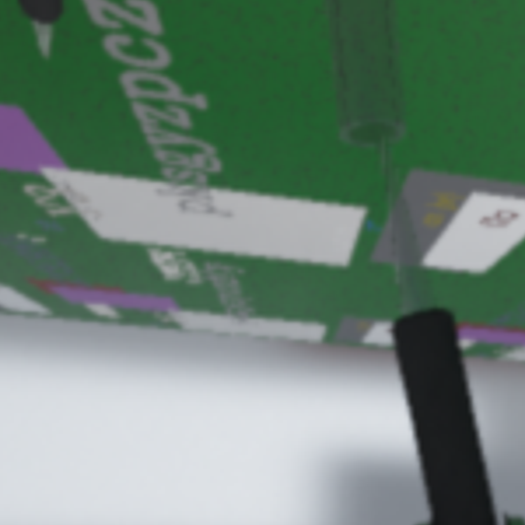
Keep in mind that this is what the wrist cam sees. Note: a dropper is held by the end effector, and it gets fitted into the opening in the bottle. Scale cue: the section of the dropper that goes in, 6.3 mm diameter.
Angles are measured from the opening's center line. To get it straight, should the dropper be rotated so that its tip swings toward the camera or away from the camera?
Toward the camera
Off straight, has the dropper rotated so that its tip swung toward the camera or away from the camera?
Away from the camera
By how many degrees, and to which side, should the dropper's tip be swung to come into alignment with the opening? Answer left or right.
7 degrees, right
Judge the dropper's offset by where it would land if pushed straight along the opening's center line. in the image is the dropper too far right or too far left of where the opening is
too far right
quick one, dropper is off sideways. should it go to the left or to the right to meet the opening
to the left
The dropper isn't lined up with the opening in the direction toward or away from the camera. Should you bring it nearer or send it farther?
Farther
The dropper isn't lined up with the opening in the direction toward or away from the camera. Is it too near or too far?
Too near
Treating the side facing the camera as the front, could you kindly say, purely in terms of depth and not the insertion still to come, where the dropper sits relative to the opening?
In front of it
